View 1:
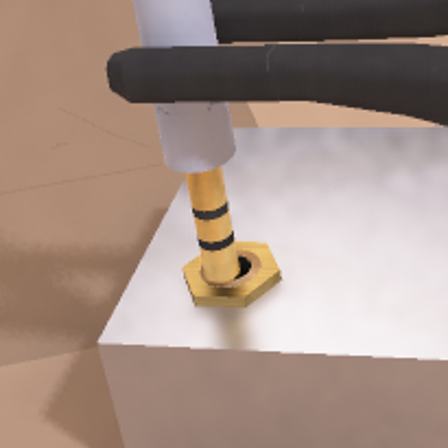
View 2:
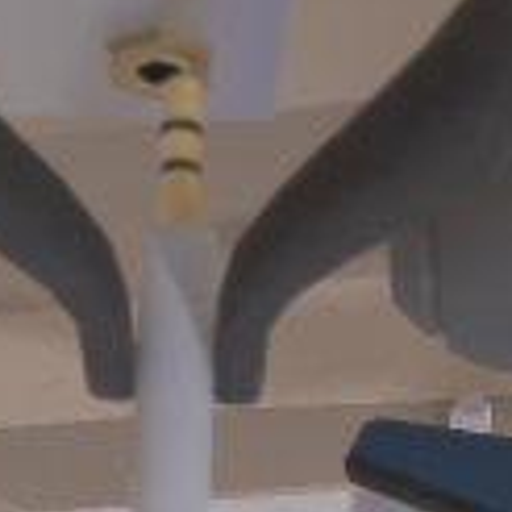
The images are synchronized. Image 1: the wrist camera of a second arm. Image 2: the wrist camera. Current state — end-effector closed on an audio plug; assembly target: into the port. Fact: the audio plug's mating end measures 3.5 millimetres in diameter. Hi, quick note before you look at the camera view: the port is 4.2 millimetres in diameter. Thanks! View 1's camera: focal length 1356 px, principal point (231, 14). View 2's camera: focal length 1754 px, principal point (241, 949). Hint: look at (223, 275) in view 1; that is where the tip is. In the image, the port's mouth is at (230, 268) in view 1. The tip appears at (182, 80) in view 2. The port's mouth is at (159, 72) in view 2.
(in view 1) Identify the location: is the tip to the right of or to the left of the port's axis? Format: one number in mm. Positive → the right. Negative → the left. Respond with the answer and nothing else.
-0.9

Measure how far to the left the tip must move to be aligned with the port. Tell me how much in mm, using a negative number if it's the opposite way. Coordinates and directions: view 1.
-0.9

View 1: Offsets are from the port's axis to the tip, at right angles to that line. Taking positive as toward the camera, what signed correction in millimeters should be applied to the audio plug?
-1.9 mm

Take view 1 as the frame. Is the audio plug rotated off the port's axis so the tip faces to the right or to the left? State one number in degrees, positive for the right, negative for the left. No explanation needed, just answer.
-1
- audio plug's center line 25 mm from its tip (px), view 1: (180, 49)
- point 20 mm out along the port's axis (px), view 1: (194, 94)
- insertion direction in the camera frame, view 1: [0.17, 0.89, 0.42]
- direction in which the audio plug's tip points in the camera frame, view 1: [0.15, 0.90, 0.41]
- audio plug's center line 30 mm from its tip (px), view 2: (173, 420)
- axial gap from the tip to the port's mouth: 0.6 mm
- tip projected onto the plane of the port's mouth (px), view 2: (182, 73)
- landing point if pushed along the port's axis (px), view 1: (224, 281)

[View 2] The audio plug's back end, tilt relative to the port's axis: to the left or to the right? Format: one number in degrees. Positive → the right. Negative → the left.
-1
